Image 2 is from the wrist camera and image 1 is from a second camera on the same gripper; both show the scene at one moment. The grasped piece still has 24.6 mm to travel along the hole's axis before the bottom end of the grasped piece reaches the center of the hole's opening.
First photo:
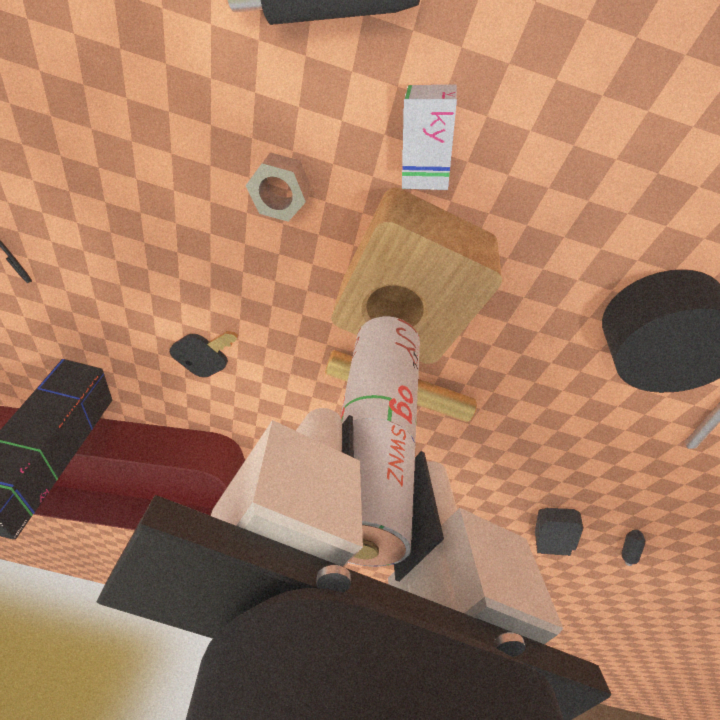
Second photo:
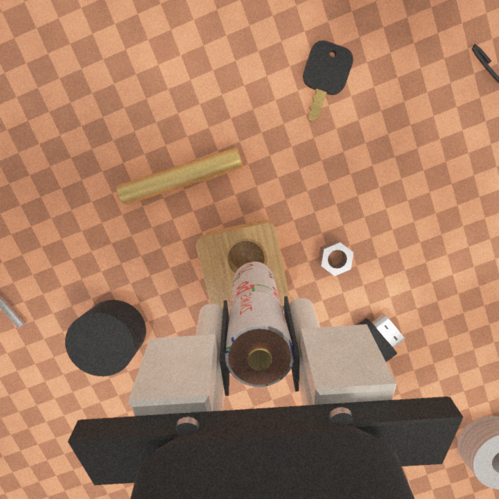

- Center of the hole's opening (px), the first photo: x=394, y=311
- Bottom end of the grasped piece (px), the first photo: x=388, y=341
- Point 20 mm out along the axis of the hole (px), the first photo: x=388, y=347
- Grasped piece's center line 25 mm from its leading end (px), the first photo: x=381, y=396
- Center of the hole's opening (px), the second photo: x=246, y=259
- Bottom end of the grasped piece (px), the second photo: x=253, y=280
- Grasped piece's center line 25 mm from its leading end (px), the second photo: x=255, y=299
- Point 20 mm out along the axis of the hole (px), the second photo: x=245, y=267
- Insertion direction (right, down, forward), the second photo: [0.00, -0.18, 0.98]
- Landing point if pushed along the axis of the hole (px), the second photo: x=253, y=269
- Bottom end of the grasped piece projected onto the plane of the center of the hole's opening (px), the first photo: x=395, y=296
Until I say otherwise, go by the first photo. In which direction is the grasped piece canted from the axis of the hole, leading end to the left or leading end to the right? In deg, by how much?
1° left
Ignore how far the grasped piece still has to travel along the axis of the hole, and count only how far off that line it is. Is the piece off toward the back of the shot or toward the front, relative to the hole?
Toward the front
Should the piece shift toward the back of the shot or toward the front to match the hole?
Toward the back
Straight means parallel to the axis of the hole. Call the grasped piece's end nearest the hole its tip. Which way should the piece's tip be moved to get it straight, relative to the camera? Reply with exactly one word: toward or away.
toward
